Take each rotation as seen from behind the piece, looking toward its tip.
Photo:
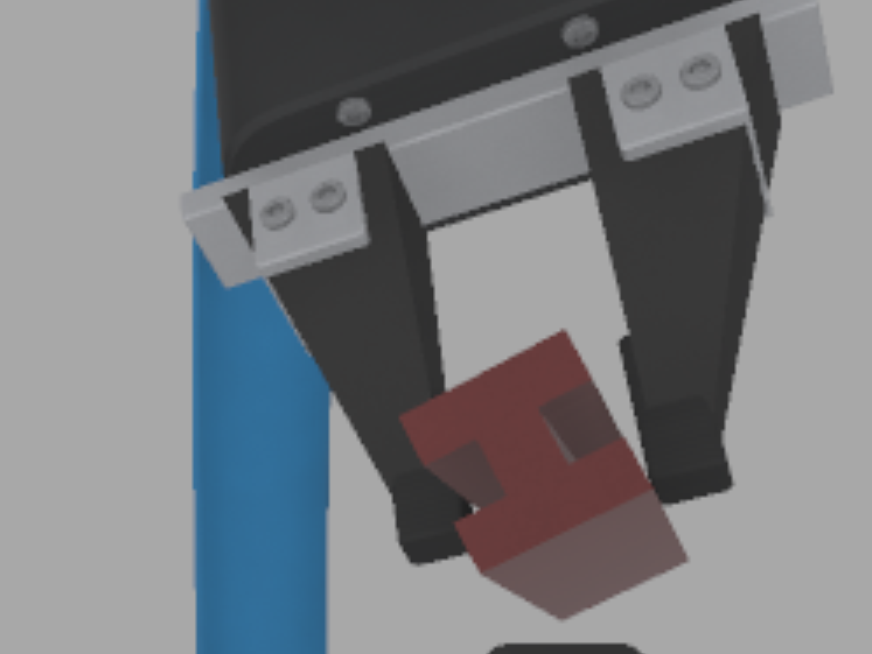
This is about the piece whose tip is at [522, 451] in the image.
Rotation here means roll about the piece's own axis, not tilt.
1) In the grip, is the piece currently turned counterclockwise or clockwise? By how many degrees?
13.5° clockwise
